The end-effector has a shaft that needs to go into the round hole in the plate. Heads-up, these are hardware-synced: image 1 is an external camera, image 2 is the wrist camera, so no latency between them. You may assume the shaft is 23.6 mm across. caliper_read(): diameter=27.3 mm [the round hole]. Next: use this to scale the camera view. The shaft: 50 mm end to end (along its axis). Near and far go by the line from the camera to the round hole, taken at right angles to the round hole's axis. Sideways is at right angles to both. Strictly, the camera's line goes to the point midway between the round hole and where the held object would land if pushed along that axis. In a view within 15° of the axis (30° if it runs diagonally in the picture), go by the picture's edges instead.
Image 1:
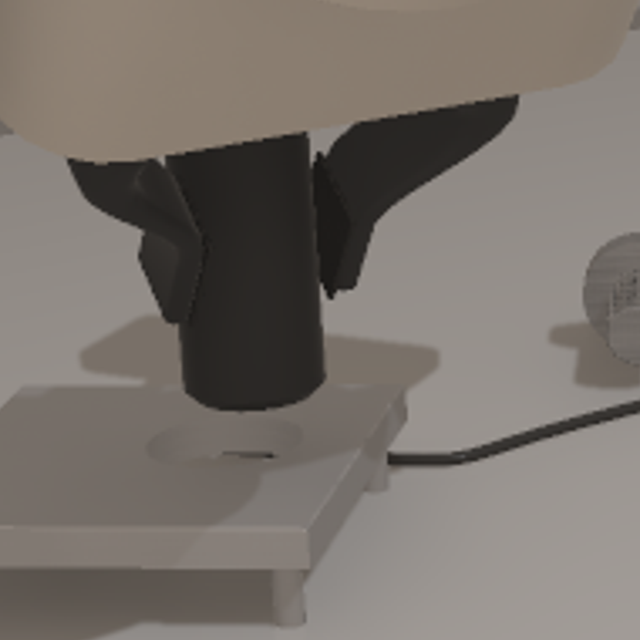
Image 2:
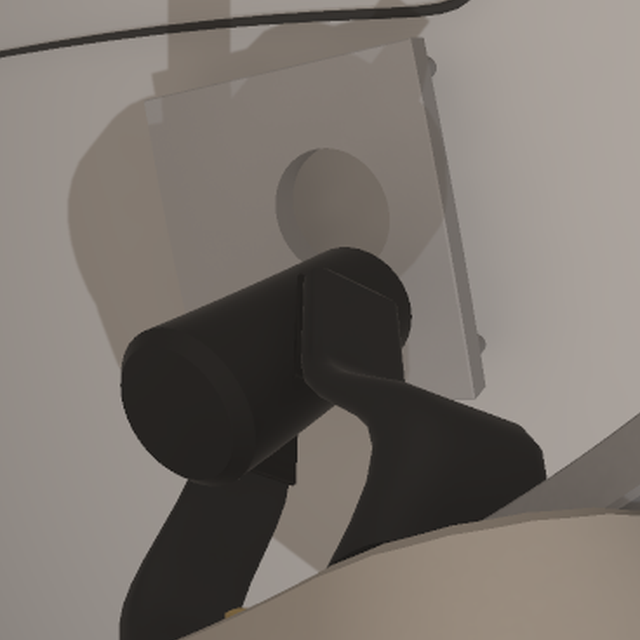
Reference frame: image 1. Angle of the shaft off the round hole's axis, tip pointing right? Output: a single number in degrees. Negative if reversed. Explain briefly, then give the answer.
Tip at (255, 393)
30 mm back along its center line: (242, 216)
If it were straight, that would be at (240, 216)
The difference has a component of 2.1 px right
At about 6.16 px/mm, that's 2.1 / 6.16 = 0.3 mm
Its rear end leans asin(0.3 / 30) = 1° that way, so its tip points left
Answer: -1

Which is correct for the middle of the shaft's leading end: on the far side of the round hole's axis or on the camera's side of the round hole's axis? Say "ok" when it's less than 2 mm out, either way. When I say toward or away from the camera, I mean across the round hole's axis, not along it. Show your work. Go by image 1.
Image 1: tip at (255, 393), round hole at (224, 441)
Image 2: tip at (357, 305), round hole at (329, 213)
Let g be the gap along the axis, d the offset away from image 1's camera, and s the offset to the right in image 1
s ≈ 5.9 mm
In image 1 it looks 7.2 mm out along the axis: 0.95 g + 0.31 d = 7.2
In image 2 it looks 17.9 mm across the axis (down is positive): -1.0 d - 0.04 s = 17.9
Solving: g = 13.5 mm, d = -18.1 mm
Answer: Camera's side

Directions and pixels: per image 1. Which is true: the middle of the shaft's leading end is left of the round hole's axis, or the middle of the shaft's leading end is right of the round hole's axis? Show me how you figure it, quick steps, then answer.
Tip at (255, 393), round hole at (224, 441)
Gap along the axis ≈ 13.5 mm
Pushed straight in, it lands at (262, 472)
Its miss has a component of 35.0 px right
Scale that way ≈ 5.96 px/mm
Offset = 35.0 / 5.96 = 5.9 mm
Answer: Right

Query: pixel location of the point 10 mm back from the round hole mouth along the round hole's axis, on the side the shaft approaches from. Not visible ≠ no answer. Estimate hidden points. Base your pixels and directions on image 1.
(219, 385)

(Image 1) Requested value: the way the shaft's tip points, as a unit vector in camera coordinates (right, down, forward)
[0.07, 0.98, 0.17]

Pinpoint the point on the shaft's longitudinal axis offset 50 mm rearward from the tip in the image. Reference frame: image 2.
(174, 414)

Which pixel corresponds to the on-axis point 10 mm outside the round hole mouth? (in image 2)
(303, 224)

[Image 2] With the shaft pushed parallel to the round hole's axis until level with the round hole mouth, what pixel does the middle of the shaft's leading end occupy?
(390, 283)
